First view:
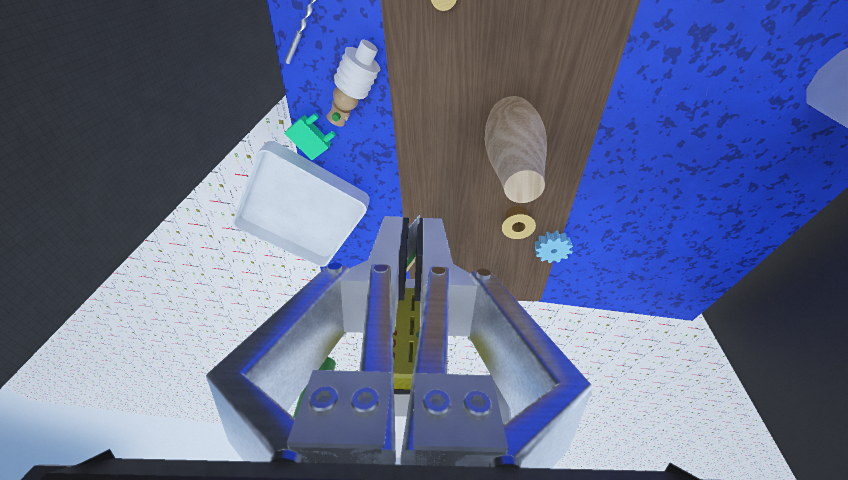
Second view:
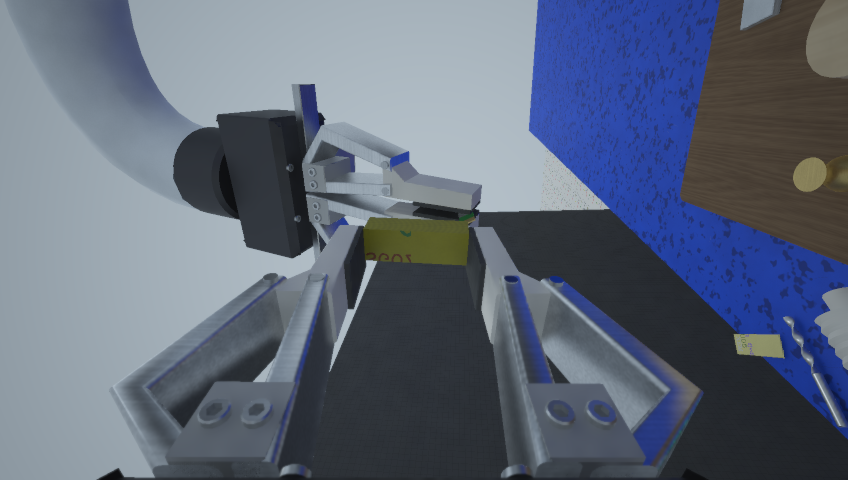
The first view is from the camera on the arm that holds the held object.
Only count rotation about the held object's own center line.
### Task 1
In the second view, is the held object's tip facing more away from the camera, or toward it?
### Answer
toward

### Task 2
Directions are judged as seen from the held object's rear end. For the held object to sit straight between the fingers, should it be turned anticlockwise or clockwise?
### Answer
anticlockwise

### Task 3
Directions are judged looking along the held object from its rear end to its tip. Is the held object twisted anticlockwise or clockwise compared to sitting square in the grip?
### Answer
clockwise

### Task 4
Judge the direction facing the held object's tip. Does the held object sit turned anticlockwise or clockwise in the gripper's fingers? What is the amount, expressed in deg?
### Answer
28° anticlockwise

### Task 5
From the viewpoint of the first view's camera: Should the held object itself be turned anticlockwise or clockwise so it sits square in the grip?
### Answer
anticlockwise
